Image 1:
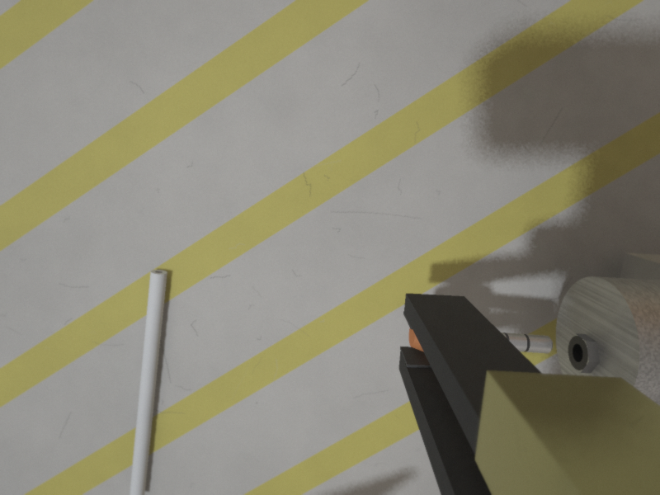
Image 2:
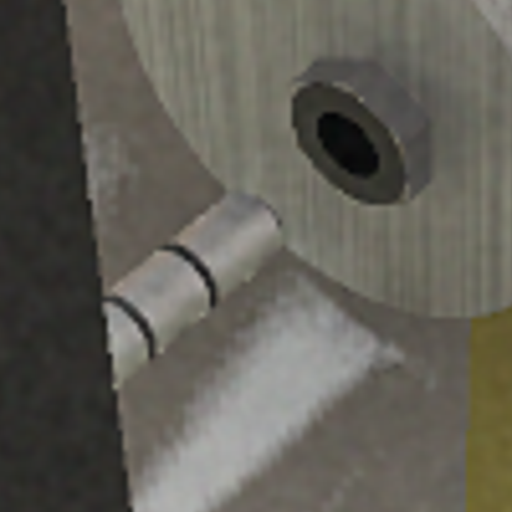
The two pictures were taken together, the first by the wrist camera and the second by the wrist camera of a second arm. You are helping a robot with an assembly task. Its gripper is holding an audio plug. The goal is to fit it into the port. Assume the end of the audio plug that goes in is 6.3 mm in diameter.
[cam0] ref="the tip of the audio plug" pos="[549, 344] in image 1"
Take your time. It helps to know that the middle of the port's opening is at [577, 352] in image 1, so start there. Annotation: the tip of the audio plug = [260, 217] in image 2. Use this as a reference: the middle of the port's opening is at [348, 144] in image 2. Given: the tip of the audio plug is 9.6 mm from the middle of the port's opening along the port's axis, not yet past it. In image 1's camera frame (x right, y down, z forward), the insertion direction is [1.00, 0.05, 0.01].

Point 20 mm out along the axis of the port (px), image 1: [522, 350]
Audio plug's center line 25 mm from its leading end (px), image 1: [482, 340]
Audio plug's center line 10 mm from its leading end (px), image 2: [180, 283]
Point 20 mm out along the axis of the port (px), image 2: [196, 284]
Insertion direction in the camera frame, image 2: [0.56, -0.67, 0.49]
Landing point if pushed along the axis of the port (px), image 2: [332, 152]
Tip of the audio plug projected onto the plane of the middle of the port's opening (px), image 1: [575, 346]
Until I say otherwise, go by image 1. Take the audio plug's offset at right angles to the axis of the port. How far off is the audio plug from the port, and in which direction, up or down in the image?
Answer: 2.4 mm up
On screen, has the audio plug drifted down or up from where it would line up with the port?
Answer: Up
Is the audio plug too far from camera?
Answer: Yes
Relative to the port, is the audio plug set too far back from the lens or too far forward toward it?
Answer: Too far back from the lens, 1.1 mm.
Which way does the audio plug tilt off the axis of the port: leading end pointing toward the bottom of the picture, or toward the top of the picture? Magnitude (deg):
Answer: 0.9 degrees down
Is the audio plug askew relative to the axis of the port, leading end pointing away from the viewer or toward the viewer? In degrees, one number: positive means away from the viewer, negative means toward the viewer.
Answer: 2.7
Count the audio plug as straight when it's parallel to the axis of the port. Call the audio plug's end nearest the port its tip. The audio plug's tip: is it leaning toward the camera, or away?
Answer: away
